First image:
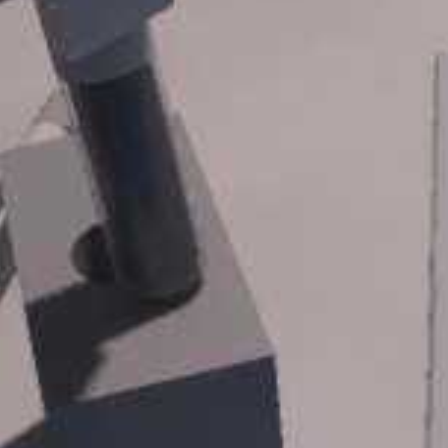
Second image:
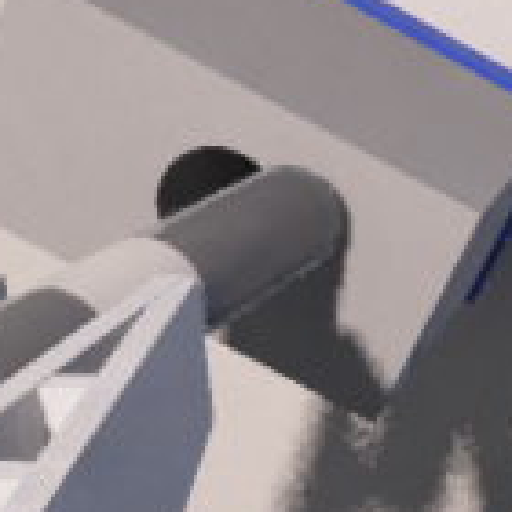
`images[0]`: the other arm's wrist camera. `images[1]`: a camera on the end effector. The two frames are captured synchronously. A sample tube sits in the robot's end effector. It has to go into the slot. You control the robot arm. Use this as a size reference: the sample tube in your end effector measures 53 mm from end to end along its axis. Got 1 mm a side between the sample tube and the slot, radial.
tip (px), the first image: [164, 273]
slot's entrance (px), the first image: [123, 249]
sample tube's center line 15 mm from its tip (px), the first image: [132, 158]
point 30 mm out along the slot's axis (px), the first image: [81, 23]
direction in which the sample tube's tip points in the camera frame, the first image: [0.16, 0.71, 0.69]
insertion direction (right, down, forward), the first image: [0.06, 0.64, 0.77]
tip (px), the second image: [295, 214]
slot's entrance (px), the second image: [219, 208]
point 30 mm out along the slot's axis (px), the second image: [90, 304]
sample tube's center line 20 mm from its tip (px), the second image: [189, 275]
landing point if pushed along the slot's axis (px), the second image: [298, 212]
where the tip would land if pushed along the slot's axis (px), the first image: [164, 279]
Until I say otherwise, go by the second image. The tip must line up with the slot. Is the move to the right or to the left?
left
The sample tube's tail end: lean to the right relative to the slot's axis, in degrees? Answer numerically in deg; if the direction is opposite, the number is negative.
-9
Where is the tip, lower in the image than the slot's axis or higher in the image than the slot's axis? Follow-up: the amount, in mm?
0.2 mm lower
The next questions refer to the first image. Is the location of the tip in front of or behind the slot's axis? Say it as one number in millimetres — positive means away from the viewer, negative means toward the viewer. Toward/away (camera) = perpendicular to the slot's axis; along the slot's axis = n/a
-6.5
